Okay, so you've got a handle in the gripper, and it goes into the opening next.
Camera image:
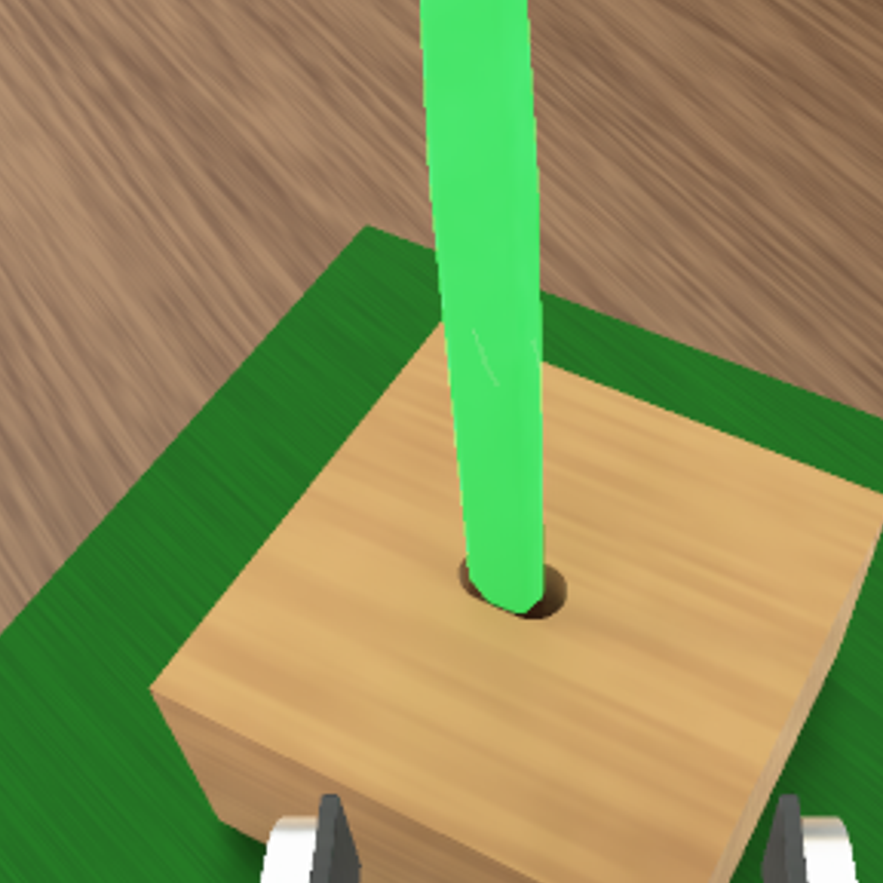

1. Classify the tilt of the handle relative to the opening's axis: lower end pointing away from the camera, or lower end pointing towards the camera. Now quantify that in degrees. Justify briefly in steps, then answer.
If it were straight, the handle would be seen about 34° from end-on
It's seen about 33° from end-on
Its upper end leans 34 - 33 = 1° towards the camera, so its lower end points away from the camera
Final answer: away, 1°
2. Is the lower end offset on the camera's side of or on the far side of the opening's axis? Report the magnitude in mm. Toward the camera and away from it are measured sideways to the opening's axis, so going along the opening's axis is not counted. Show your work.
Lower end at [507, 600], opening at [512, 581]
Gap along the axis ≈ 0.2 mm
Pushed straight in, it lands at [507, 601]
Its miss has a component of 19.1 px towards the camera
Scale that way ≈ 7.04 px/mm
Offset = 19.1 / 7.04 = 2.7 mm
Final answer: camera's side, 2.7 mm
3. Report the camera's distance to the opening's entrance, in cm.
15.4 cm
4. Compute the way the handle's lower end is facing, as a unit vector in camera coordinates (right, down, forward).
[-0.02, 0.53, 0.85]
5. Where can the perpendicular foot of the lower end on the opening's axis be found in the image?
[512, 581]
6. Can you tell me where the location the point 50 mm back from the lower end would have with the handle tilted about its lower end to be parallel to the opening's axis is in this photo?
[489, 274]
